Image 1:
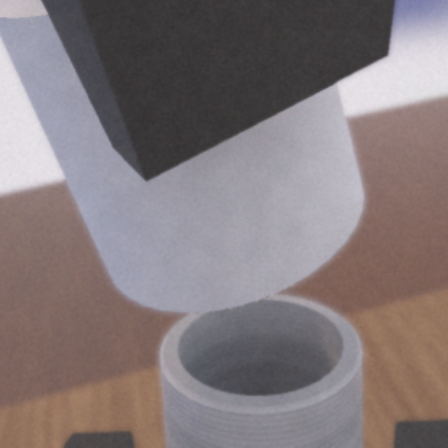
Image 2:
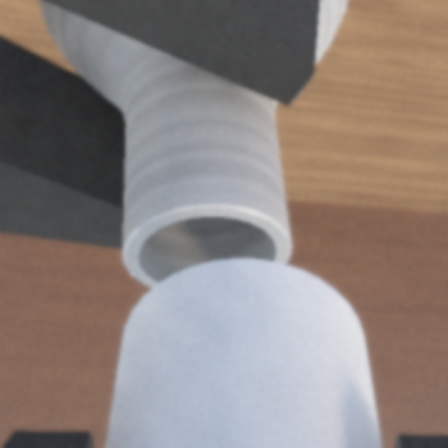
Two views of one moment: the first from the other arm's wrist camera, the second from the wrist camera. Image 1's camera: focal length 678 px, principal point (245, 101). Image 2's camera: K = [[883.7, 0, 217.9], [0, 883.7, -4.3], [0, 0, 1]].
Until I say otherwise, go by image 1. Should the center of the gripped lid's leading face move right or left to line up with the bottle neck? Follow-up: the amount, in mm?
Right, 2 mm
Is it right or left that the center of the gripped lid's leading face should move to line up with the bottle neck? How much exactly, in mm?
Right, 2 mm
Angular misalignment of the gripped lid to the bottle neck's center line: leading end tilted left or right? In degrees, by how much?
Right, 13.7°
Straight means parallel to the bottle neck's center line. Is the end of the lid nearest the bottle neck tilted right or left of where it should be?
right
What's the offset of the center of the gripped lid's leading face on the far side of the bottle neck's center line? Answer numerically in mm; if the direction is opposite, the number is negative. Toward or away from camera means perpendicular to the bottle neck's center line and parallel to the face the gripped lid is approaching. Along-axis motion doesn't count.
2
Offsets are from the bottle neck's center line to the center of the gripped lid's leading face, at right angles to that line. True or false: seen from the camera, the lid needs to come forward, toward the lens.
True
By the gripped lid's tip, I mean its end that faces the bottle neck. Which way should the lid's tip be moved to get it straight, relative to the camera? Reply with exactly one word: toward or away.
toward
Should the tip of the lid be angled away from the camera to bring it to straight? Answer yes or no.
no
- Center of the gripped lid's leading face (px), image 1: (234, 218)
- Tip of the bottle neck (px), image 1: (260, 342)
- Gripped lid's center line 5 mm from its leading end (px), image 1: (217, 171)
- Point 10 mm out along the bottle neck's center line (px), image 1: (256, 238)
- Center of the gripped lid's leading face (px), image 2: (243, 351)
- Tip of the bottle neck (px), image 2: (207, 256)
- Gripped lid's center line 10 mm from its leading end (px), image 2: (243, 442)
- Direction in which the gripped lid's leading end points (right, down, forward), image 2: [0.02, -0.42, 0.91]
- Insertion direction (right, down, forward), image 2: [-0.05, -0.67, 0.74]
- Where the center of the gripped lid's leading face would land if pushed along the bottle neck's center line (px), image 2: (235, 251)
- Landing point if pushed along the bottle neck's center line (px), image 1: (239, 328)
